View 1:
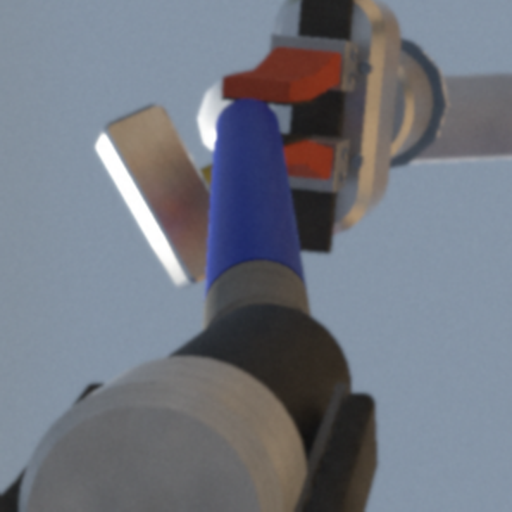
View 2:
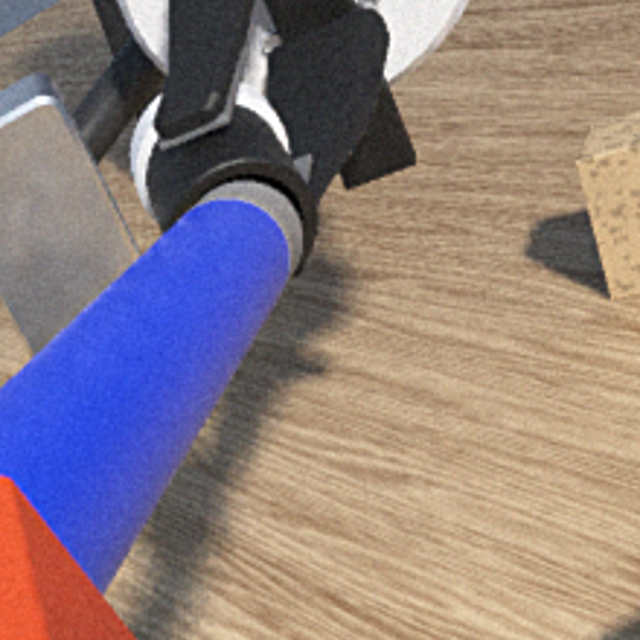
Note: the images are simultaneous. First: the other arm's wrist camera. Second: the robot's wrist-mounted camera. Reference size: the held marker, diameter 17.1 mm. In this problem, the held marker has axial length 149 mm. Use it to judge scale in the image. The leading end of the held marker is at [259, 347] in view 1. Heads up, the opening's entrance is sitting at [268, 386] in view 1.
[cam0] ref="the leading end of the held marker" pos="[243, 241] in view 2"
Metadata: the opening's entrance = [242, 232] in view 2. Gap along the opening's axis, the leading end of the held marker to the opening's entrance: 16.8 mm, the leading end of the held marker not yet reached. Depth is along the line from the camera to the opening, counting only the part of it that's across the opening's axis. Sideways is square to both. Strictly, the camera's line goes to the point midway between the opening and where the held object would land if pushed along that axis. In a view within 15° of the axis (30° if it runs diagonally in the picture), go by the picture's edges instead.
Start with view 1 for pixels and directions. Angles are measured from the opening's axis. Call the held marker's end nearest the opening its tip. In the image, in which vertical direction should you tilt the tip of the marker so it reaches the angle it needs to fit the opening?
Up
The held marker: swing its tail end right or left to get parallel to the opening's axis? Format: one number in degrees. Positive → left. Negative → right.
-19
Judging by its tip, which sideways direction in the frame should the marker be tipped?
Left
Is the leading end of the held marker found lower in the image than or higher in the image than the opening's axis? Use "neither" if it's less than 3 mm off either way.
neither
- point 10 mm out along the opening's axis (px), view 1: [289, 364]
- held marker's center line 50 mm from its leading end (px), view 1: [252, 226]
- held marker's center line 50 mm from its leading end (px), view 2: [171, 330]
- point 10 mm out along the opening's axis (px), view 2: [255, 258]
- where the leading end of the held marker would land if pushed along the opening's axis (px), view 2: [223, 198]
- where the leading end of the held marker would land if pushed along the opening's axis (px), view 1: [220, 382]
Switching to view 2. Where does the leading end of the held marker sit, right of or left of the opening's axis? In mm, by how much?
left, 0.5 mm
